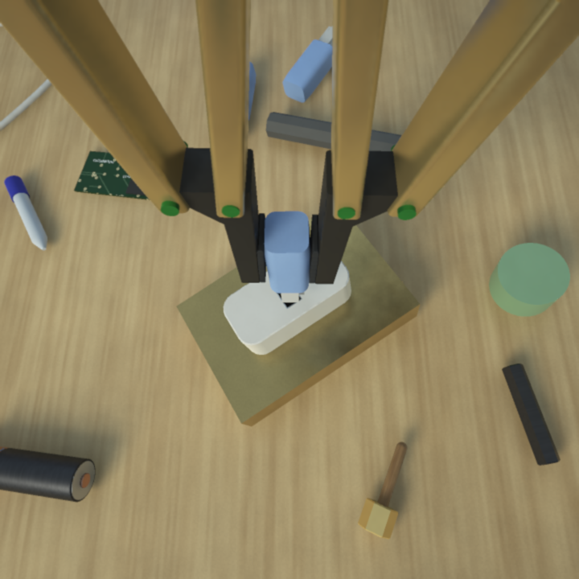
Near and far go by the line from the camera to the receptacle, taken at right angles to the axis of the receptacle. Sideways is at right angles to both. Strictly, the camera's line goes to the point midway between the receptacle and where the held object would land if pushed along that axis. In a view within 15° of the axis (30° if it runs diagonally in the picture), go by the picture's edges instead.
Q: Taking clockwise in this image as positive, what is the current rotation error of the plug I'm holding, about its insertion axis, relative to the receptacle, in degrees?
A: +32°
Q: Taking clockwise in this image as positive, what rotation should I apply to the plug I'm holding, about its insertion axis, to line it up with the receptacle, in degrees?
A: -32°
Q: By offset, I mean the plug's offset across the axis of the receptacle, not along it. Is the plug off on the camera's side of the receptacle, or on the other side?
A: the camera's side
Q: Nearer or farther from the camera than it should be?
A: nearer
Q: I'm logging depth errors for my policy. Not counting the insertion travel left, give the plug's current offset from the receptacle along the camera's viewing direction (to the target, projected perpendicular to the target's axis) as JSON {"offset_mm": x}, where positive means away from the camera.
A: {"offset_mm": -3.3}
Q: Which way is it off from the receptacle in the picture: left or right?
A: Right
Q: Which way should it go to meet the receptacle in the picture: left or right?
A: Left
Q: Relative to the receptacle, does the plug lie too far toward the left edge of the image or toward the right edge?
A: It lies too far toward the right edge.
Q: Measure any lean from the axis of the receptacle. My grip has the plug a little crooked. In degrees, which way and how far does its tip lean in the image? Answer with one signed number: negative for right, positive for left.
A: 8°
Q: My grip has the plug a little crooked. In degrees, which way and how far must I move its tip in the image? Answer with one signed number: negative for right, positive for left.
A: -8°
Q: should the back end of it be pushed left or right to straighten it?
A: left
